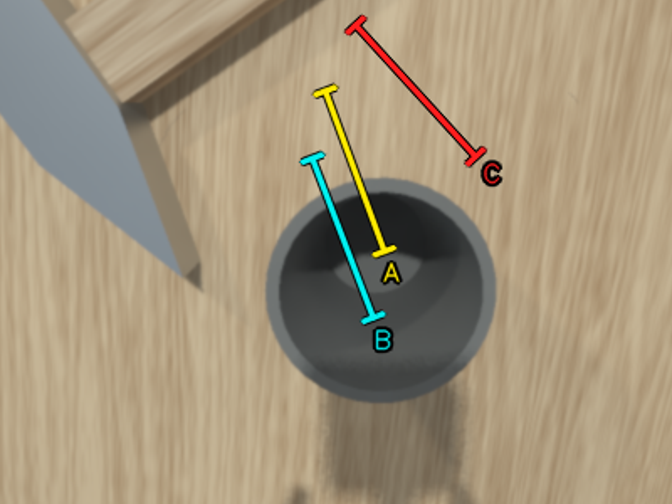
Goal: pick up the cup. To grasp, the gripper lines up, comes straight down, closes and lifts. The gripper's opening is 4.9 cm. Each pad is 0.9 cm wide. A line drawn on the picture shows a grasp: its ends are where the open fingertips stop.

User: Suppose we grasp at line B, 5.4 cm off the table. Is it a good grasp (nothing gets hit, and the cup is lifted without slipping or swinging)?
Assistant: Yes.
